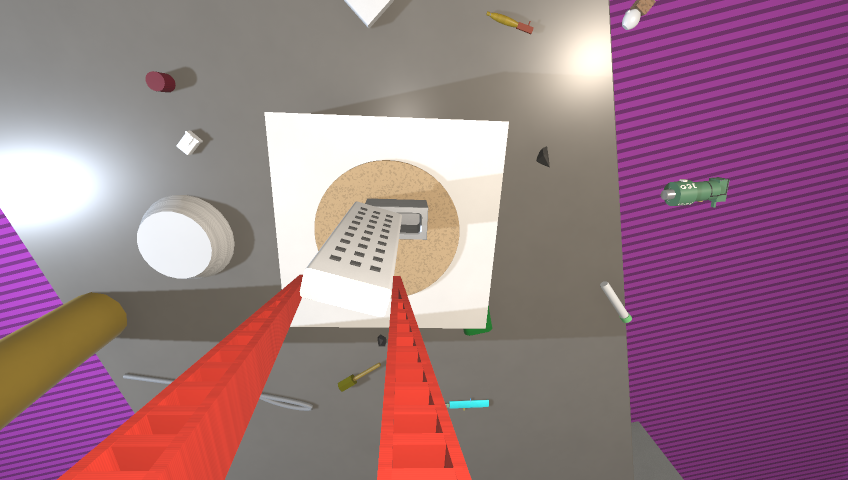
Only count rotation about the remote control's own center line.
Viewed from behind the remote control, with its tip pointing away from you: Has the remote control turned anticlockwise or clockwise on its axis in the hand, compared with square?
Clockwise

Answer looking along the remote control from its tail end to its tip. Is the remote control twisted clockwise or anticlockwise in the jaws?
Clockwise

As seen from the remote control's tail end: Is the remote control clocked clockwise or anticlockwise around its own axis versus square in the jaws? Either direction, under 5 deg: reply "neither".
Clockwise

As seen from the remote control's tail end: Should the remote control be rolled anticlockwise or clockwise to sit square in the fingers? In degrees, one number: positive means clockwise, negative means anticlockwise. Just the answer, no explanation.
-15
